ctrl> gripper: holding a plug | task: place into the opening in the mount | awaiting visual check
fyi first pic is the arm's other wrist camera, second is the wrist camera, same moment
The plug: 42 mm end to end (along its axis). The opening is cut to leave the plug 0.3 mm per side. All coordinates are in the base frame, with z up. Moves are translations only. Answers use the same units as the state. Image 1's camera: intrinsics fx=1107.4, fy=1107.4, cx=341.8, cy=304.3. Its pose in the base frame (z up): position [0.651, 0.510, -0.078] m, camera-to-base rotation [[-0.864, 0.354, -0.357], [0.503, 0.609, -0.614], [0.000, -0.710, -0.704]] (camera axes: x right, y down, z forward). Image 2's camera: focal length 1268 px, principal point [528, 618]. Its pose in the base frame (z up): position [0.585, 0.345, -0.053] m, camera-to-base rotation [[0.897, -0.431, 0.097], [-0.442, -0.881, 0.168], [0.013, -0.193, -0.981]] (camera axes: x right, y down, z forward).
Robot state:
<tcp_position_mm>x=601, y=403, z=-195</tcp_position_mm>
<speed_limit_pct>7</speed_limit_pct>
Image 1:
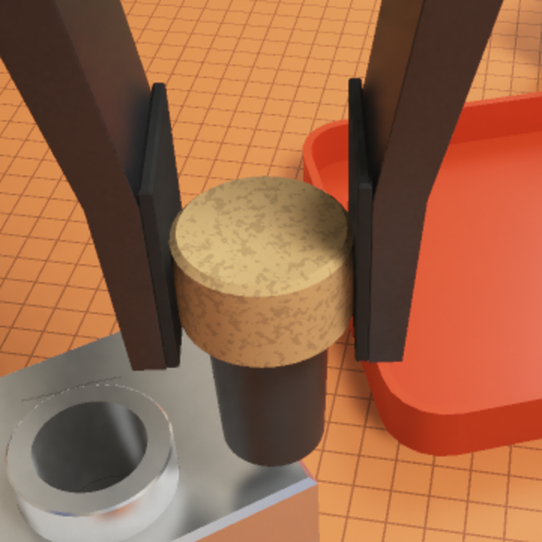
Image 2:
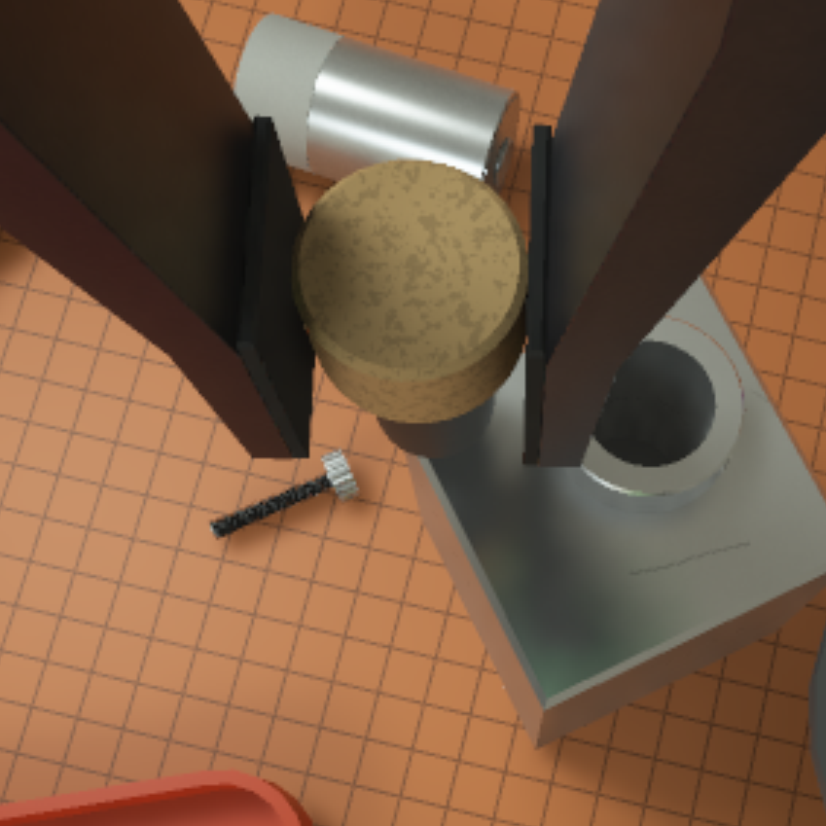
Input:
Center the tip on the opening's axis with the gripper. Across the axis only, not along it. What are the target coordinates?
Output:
x=628, y=390, z=-195
